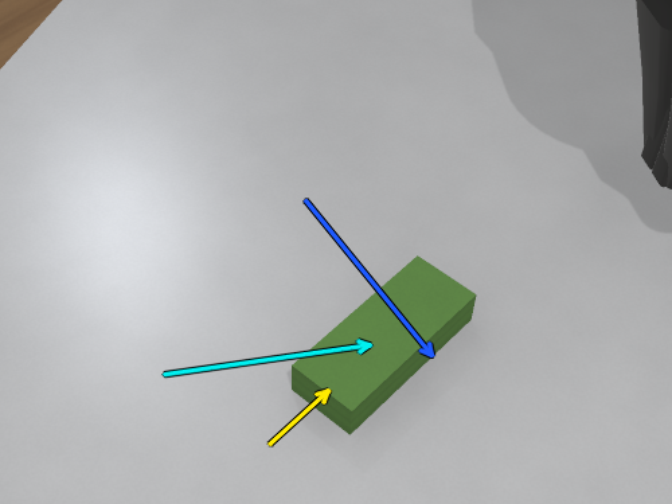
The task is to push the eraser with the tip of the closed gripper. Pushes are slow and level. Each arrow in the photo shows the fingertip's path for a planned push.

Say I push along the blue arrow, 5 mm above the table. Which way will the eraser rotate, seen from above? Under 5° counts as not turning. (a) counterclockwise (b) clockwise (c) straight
b
